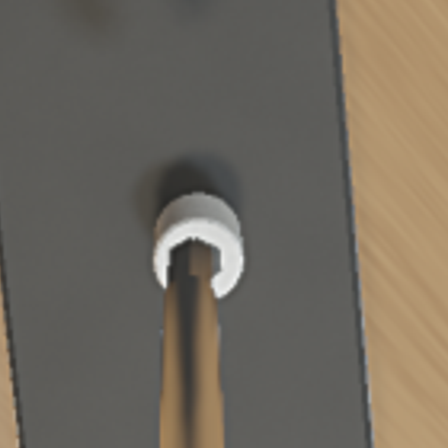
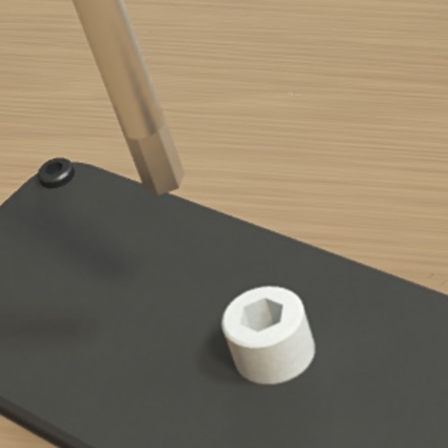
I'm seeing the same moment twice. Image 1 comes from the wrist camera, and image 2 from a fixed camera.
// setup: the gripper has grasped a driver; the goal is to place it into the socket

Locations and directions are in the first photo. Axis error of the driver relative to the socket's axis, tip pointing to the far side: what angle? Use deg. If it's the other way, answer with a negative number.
1
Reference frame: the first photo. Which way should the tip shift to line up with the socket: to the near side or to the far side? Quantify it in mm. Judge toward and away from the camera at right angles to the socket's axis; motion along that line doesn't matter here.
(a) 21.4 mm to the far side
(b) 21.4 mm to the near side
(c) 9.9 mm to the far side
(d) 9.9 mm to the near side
c
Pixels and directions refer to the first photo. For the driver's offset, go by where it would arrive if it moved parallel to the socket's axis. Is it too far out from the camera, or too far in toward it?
Too far in toward the camera, 9.9 mm.
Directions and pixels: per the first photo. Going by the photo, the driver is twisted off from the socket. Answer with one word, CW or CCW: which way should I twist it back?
CCW
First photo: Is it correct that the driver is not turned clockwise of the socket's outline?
No
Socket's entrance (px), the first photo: (198, 261)
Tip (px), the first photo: (189, 259)
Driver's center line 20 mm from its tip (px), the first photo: (190, 347)
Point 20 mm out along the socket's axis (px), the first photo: (200, 340)
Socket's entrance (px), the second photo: (261, 314)
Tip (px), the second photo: (165, 182)
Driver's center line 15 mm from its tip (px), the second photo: (132, 93)
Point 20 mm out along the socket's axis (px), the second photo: (225, 206)
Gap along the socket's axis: 20.8 mm
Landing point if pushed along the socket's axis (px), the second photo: (204, 292)
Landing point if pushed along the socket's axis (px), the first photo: (188, 185)
